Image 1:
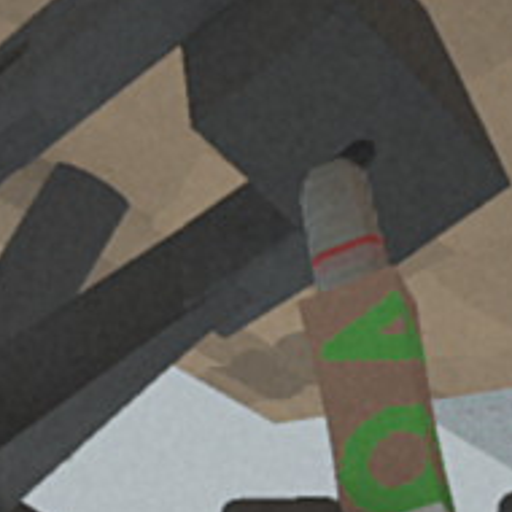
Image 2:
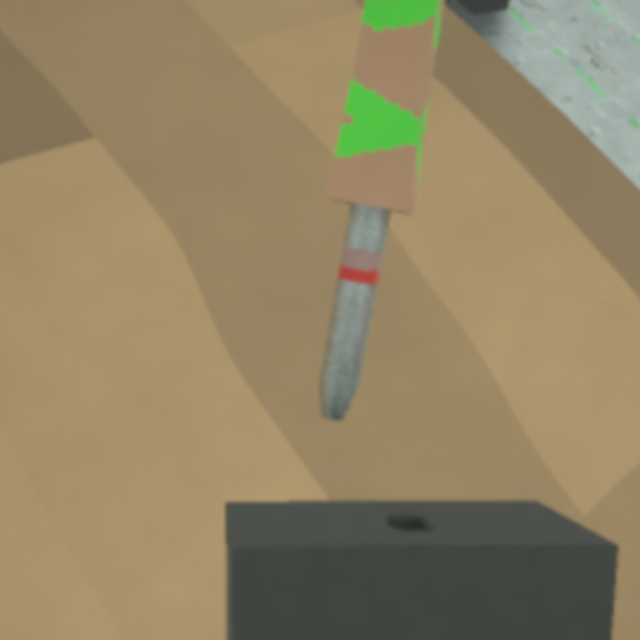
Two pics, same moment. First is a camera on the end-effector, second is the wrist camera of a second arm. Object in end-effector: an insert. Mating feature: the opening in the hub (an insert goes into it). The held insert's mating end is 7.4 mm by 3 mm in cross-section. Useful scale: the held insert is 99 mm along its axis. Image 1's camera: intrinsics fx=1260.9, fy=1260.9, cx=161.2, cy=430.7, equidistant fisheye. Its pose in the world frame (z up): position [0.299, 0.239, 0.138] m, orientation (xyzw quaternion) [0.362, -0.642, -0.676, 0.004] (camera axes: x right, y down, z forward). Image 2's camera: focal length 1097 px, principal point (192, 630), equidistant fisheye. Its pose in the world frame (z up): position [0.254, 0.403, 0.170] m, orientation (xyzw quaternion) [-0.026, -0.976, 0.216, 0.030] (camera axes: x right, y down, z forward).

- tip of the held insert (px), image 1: (329, 168)
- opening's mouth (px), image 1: (348, 163)
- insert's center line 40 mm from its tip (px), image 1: (395, 497)
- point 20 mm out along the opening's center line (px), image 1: (379, 269)
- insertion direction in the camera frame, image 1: [-0.04, -0.70, 0.71]
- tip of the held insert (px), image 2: (333, 415)
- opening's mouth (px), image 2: (408, 522)
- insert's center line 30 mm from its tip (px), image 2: (394, 72)
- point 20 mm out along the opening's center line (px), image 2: (410, 292)
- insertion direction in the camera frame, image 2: [0.02, 0.96, 0.27]
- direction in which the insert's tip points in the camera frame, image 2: [-0.15, 0.91, 0.38]
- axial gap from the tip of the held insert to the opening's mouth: 9 mm
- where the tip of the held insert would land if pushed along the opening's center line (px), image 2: (333, 521)
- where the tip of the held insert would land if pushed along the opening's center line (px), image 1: (317, 123)
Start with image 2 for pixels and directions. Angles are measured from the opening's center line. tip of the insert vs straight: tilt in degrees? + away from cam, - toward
+5.6°
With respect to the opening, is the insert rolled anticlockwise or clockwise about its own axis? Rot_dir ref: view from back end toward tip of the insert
clockwise
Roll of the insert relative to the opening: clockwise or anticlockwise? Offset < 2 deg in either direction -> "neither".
clockwise
